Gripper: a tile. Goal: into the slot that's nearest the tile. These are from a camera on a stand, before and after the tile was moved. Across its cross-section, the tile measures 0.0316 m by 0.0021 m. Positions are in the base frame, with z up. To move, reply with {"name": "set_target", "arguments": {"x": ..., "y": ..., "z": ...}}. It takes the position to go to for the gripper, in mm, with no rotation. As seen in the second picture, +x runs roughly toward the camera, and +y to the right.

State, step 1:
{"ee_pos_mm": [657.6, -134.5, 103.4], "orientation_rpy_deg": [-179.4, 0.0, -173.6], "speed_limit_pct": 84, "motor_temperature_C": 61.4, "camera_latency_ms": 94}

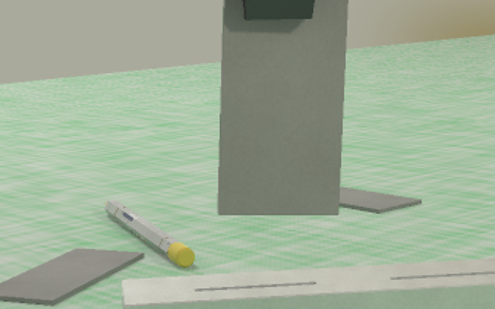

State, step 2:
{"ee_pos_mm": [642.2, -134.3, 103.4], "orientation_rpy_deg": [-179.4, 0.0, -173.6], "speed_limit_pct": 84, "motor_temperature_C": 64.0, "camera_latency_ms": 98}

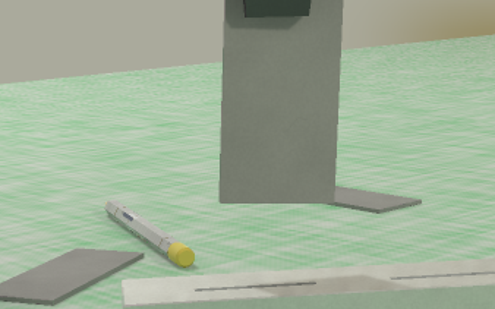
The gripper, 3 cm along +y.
{"name": "set_target", "arguments": {"x": 642.2, "y": -104.3, "z": 103.4}}
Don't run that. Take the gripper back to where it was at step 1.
{"name": "set_target", "arguments": {"x": 657.6, "y": -134.5, "z": 103.4}}
